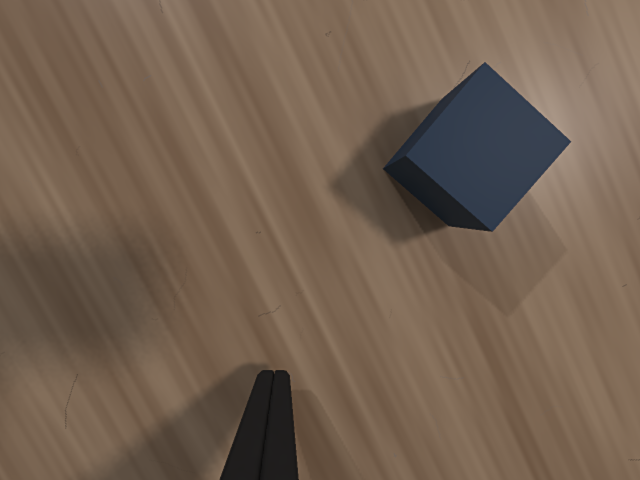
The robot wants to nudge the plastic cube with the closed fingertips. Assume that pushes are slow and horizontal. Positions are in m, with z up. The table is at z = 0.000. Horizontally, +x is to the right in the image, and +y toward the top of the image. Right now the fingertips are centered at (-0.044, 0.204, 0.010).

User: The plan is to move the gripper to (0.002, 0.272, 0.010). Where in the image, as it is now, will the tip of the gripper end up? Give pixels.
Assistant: (437, 137)

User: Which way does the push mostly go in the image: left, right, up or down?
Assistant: up

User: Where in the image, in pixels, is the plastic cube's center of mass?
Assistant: (464, 157)

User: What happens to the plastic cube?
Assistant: It slides, and turns clockwise by about 30° (seen from above).
